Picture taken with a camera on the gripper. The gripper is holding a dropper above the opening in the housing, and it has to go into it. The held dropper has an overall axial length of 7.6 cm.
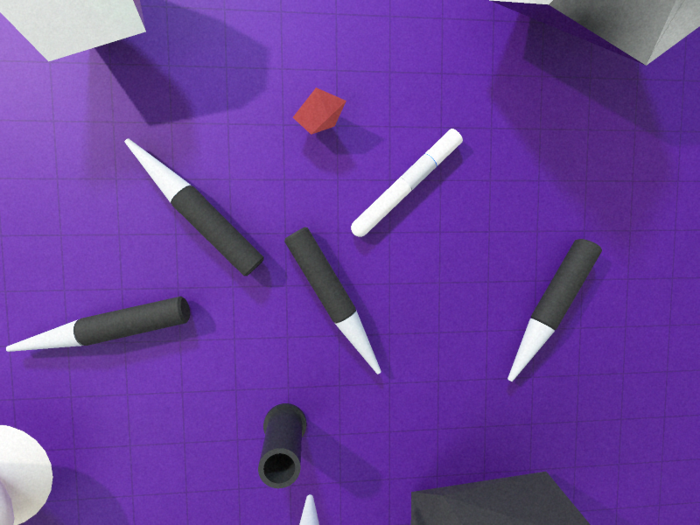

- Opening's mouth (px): (279, 468)
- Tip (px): (309, 498)
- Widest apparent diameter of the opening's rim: 32 px
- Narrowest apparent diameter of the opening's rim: 30 px
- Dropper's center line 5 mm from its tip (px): (309, 508)
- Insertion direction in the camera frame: [-0.08, -0.07, 0.99]
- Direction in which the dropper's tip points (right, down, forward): [-0.07, -0.04, 1.00]
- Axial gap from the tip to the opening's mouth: 18.8 mm
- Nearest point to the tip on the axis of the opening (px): (274, 503)
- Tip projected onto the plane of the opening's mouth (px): (309, 463)

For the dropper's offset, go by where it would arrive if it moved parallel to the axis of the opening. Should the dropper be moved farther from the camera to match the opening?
Yes

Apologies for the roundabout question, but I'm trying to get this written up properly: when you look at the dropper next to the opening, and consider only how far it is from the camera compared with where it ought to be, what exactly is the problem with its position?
It's too close to the camera
